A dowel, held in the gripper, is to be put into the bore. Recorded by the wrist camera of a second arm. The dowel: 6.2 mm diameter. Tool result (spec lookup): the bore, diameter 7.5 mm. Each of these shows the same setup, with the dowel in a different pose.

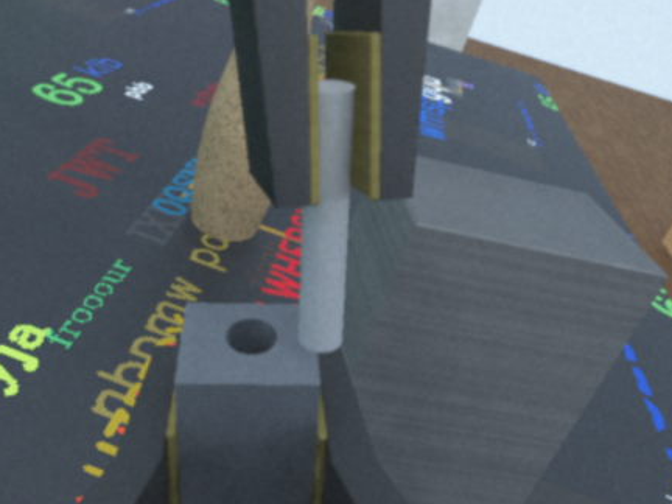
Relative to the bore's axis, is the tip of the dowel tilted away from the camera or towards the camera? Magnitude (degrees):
Towards, 6.6 degrees

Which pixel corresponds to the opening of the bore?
x=251, y=336

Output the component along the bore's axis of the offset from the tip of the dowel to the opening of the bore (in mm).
0.5 mm

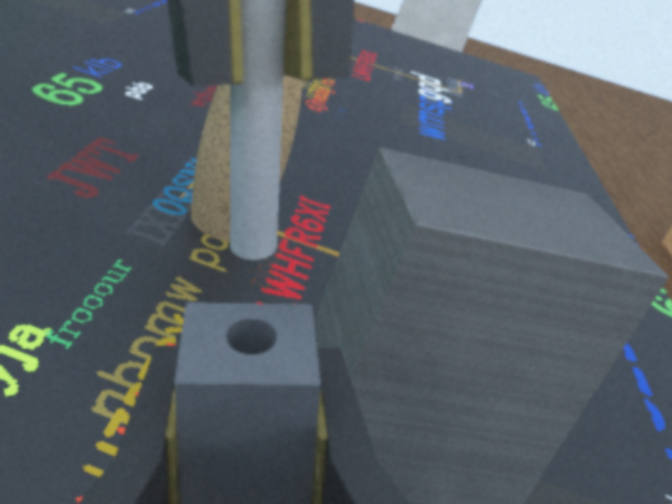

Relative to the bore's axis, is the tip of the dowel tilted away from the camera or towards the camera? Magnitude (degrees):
0.0 degrees

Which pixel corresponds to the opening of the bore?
x=251, y=336

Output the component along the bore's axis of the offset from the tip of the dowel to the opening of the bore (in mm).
16.0 mm

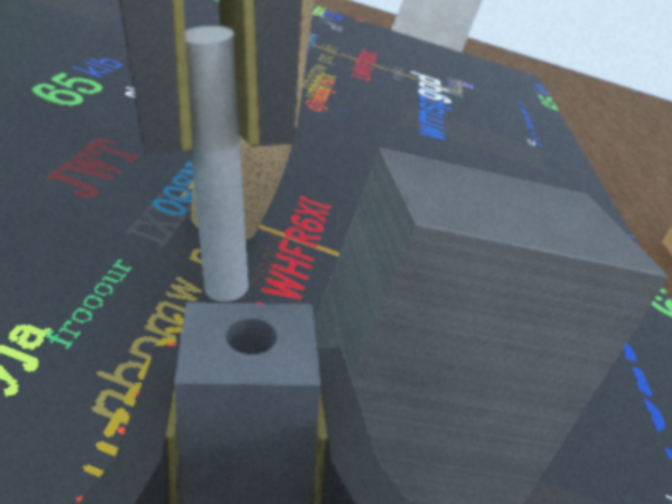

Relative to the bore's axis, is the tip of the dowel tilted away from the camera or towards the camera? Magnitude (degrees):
Away, 0.9 degrees

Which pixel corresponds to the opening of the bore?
x=251, y=336

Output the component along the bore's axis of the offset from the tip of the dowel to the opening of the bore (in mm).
7.2 mm

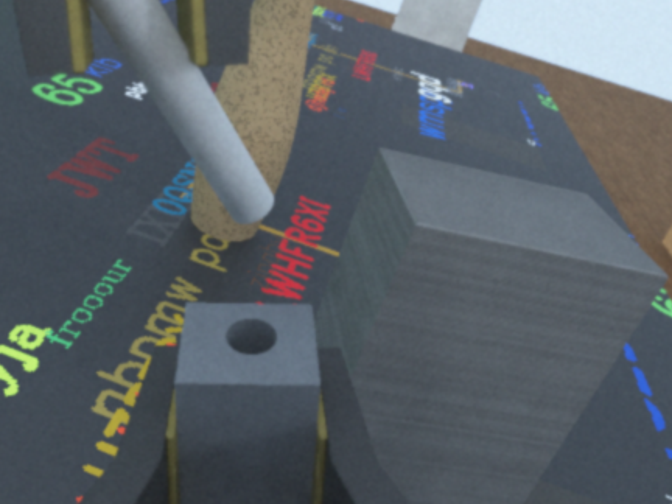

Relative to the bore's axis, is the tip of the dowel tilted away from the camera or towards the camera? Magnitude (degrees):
Away, 13.7 degrees

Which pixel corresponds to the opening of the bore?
x=251, y=336

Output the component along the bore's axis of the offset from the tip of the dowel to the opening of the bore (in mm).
21.3 mm

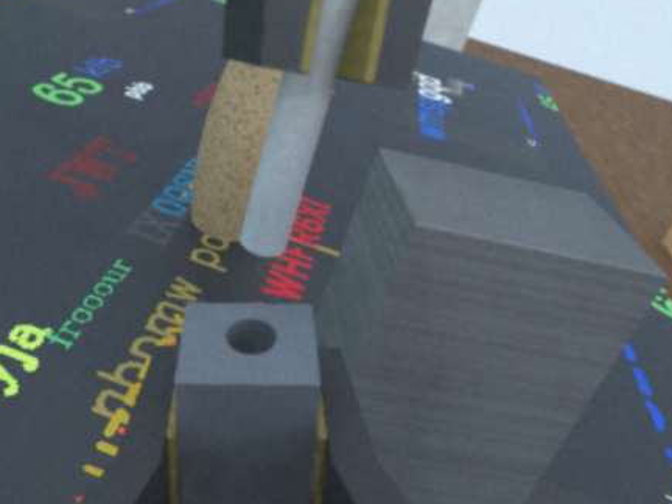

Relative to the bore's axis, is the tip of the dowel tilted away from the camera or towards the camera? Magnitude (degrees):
Towards, 2.4 degrees

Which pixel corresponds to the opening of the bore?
x=251, y=336

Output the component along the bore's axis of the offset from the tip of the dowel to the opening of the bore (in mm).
17.0 mm

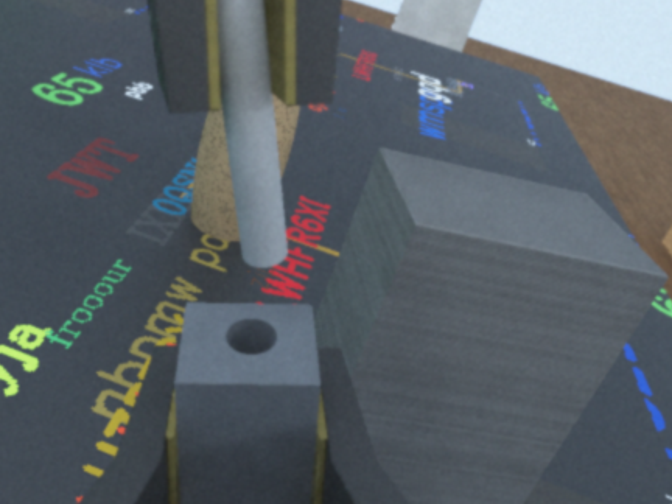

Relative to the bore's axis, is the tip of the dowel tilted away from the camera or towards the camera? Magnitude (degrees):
Away, 2.1 degrees

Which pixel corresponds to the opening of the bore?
x=251, y=336

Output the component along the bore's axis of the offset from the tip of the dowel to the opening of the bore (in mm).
14.1 mm

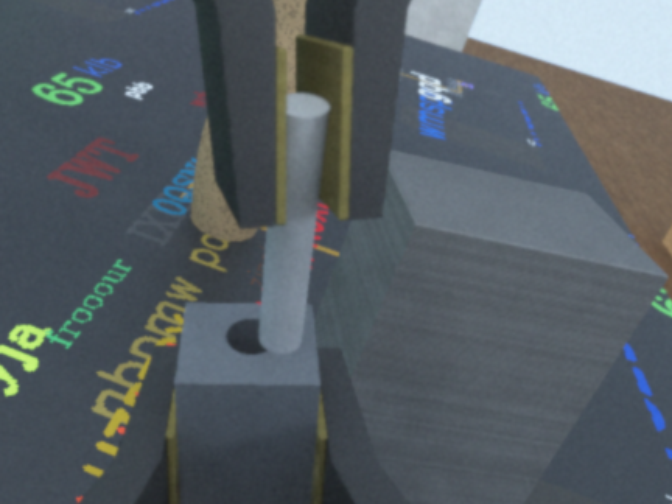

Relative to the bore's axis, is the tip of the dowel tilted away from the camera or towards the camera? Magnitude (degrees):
Away, 3.0 degrees

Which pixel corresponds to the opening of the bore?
x=251, y=336

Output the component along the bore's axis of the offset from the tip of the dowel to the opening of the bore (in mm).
0.3 mm

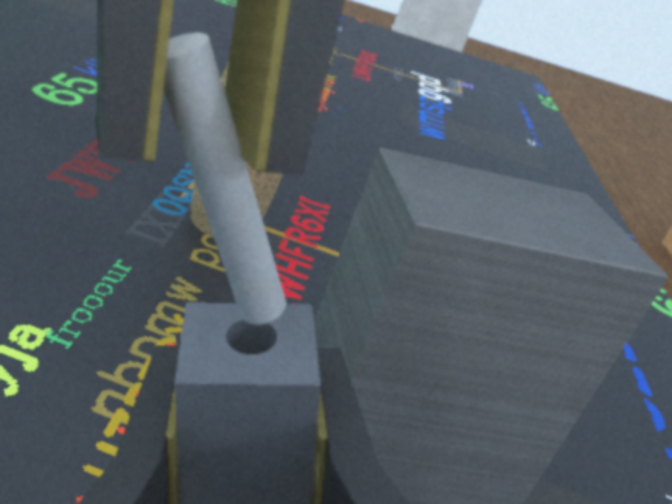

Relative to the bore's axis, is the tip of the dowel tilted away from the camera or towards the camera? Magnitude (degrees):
Away, 2.5 degrees

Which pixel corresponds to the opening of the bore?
x=251, y=336

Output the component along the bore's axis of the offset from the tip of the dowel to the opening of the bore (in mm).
9.7 mm
